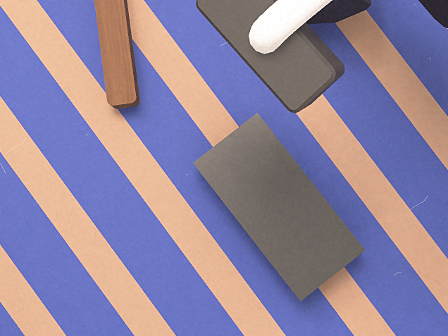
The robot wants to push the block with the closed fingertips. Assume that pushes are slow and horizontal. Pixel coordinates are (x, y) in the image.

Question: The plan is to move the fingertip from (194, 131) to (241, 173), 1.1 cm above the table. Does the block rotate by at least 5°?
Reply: No.
